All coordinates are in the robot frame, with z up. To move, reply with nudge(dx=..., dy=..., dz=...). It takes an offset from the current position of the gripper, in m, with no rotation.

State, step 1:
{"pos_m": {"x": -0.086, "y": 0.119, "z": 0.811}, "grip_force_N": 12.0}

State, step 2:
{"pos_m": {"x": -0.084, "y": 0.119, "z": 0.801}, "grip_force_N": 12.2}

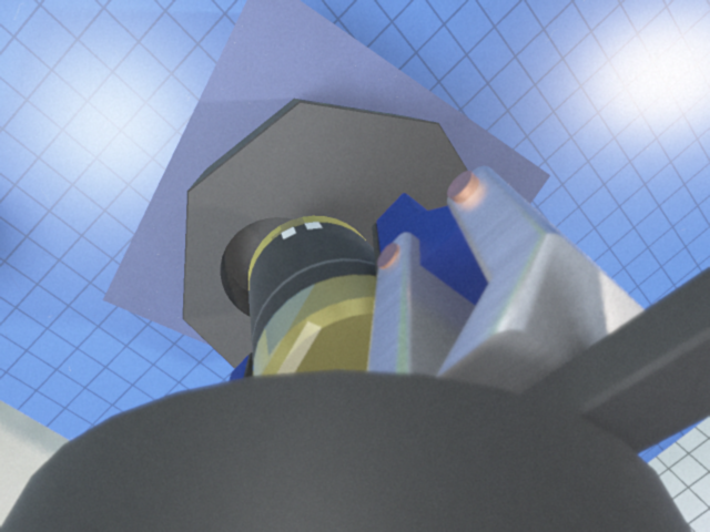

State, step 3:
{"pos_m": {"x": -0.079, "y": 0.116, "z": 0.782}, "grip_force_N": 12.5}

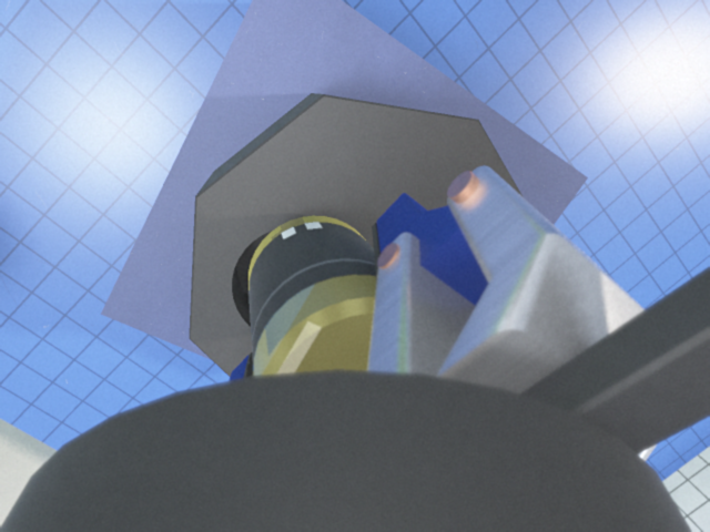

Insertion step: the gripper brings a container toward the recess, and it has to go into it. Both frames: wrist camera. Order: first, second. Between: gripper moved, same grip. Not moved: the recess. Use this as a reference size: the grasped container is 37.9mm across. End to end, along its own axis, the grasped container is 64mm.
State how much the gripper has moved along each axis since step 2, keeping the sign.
{"x": 0.005, "y": -0.003, "z": -0.019}
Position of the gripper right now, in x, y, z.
{"x": -0.079, "y": 0.116, "z": 0.782}
